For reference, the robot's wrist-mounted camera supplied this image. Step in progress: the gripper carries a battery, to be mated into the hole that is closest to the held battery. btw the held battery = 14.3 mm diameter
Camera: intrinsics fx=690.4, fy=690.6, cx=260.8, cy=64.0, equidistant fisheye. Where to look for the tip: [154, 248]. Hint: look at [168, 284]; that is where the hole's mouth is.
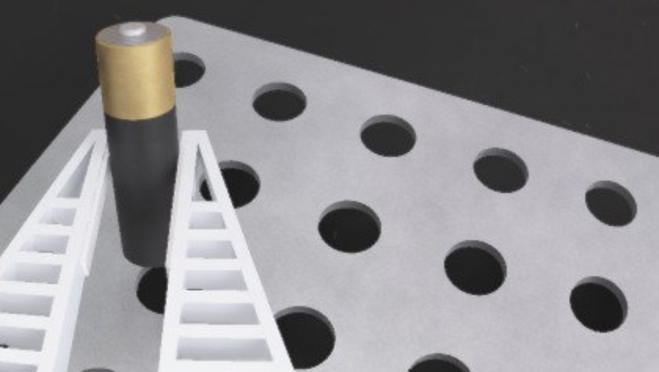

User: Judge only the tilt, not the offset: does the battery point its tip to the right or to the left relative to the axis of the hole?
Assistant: left
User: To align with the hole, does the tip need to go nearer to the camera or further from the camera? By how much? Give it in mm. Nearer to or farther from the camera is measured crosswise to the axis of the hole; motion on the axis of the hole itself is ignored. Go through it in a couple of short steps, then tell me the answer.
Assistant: Tip at [154, 248], hole at [168, 284]
Gap along the axis ≈ 10.2 mm
Pushed straight in, it lands at [160, 271]
Its miss has a component of 14.0 px further from the camera
Scale that way ≈ 3.72 px/mm
Offset = 14.0 / 3.72 = 3.8 mm
Final answer: 3.8 mm nearer
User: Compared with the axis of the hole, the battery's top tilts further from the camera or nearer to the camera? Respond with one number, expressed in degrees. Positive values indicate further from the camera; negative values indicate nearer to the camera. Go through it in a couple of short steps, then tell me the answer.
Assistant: If it were straight, the battery would be seen about 33° from end-on
It's seen about 53° from end-on
Its top leans 53 - 33 = 20° further from the camera, so its tip points nearer to the camera
Final answer: 20
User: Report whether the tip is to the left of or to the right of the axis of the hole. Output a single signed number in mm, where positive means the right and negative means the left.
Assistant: -1.2
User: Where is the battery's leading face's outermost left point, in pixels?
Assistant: [122, 253]
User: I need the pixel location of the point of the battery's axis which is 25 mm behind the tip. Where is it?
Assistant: [143, 150]
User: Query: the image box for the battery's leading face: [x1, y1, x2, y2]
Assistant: [122, 229, 187, 269]
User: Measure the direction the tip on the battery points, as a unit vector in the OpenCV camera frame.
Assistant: [0.01, 0.92, 0.38]
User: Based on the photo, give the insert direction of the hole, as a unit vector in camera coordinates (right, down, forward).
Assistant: [0.00, 0.74, 0.68]
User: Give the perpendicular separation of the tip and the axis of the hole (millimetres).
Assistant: 4.0
